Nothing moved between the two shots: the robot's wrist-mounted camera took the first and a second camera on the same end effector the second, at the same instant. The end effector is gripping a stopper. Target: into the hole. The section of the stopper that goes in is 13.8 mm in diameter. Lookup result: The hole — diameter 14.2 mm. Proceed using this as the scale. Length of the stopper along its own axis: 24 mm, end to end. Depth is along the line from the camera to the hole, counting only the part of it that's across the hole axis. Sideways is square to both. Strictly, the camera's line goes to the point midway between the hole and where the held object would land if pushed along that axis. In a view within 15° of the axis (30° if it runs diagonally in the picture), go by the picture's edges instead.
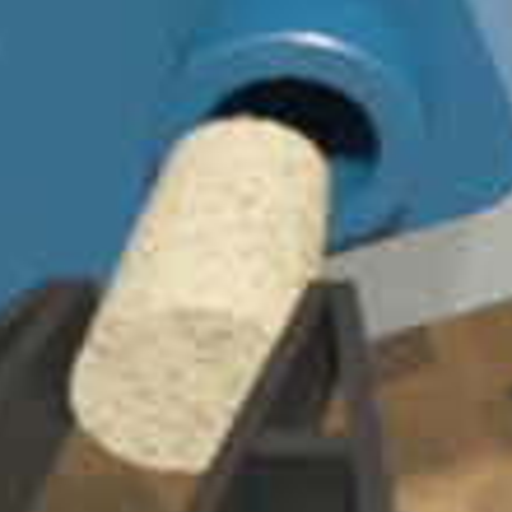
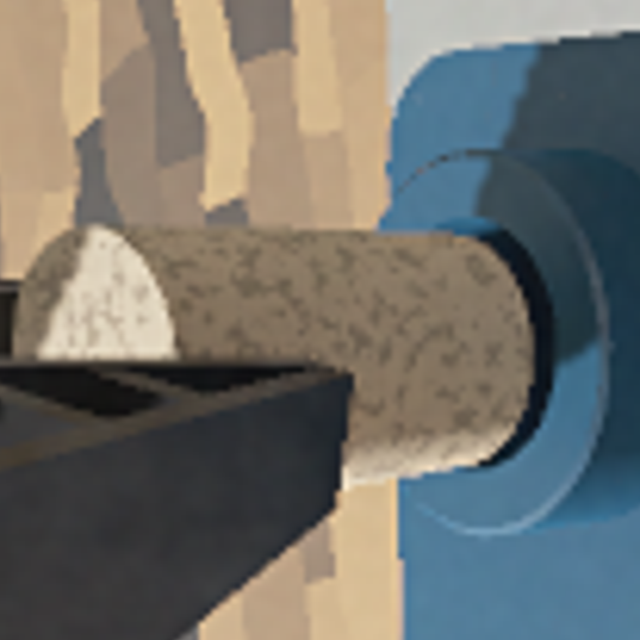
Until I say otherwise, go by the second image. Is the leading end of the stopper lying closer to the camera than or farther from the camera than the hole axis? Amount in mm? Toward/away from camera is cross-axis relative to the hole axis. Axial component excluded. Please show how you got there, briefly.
The second image: tip at (454,349), hole at (471,342)
The first image: tip at (247,184), hole at (291,147)
Let g be the gap along the axis, d the offset away from the second image's camera, and s the offset downward in the second image
s ≈ 0.3 mm
In the second image it looks 0.9 mm out along the axis: 0.75 g + 0.66 d = 0.9
In the first image it looks 3.5 mm out along the axis: 0.58 g - 0.48 d - 0.66 s = 3.5
Solving: g = 3.9 mm, d = -3.0 mm
Final answer: Closer, 3.0 mm
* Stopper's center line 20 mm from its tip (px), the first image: (200,355)
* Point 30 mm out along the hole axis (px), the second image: (11,375)
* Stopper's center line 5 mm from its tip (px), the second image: (383,354)
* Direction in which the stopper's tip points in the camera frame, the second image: [0.72, 0.01, 0.69]
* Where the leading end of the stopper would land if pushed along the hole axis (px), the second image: (506,345)
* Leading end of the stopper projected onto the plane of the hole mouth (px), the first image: (254,156)
